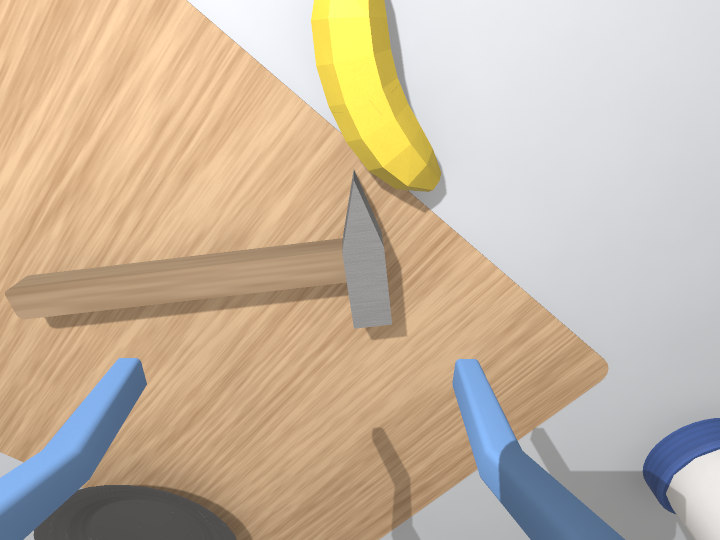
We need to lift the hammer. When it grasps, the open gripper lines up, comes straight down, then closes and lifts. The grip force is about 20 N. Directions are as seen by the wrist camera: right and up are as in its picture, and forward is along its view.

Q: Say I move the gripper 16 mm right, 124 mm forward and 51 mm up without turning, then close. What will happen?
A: It's held firmly, and lifts cleanly.
